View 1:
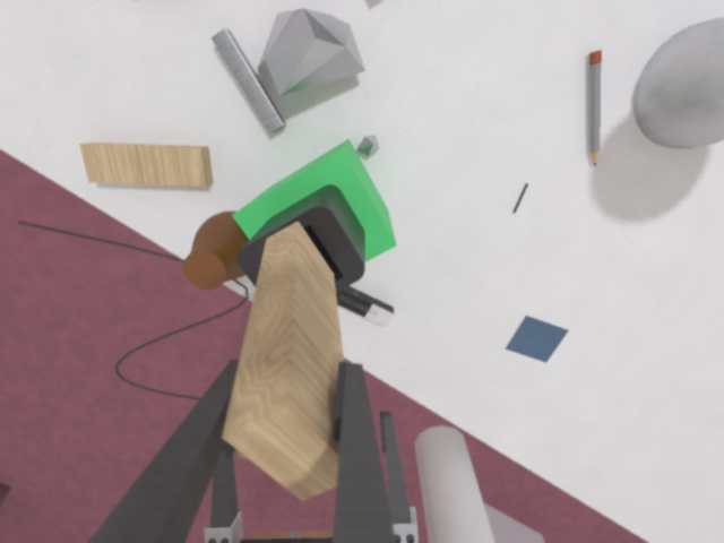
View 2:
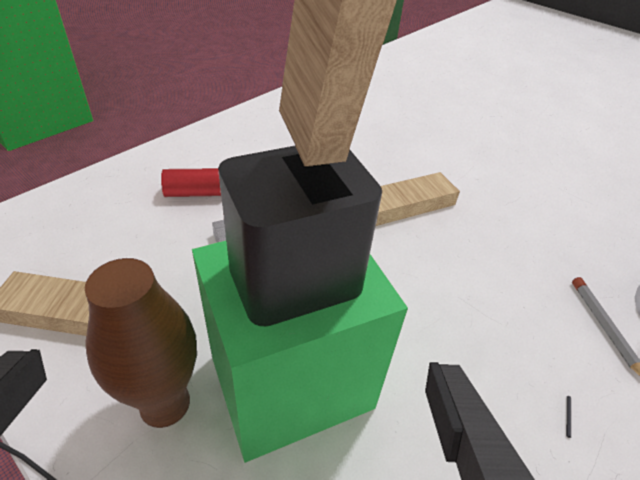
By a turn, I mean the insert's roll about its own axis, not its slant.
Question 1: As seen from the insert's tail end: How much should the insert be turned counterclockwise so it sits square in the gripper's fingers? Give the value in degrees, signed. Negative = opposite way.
-29
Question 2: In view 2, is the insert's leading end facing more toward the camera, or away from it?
away
